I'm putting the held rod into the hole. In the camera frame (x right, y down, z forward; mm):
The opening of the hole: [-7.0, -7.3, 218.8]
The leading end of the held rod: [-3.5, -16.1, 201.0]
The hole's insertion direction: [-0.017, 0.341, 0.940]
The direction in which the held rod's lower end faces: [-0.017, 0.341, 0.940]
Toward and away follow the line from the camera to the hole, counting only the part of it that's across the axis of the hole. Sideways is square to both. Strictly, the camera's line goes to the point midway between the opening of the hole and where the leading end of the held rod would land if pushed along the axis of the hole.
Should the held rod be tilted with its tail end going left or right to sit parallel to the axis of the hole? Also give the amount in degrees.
0°
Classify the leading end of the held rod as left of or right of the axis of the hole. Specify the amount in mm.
3 mm right
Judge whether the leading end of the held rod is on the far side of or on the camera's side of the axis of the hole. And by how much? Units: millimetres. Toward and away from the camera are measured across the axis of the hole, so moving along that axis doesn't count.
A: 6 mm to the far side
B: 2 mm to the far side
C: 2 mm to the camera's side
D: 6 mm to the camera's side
B
